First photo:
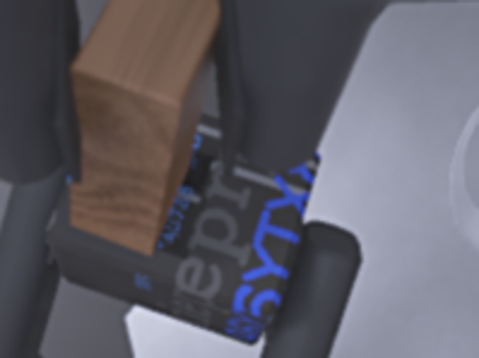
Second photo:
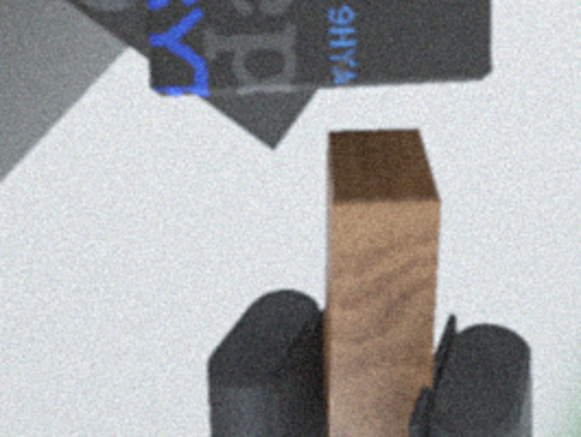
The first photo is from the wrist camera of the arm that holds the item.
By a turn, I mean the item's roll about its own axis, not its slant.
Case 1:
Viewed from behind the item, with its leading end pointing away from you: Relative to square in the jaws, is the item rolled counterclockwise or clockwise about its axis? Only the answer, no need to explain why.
clockwise

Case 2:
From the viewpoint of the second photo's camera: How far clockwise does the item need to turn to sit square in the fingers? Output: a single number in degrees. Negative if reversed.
23

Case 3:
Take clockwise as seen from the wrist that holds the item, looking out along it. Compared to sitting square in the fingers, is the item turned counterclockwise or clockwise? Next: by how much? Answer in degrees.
clockwise, 23 deg

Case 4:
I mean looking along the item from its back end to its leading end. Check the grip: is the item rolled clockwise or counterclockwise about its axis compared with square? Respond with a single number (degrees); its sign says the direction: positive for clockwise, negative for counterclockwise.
23
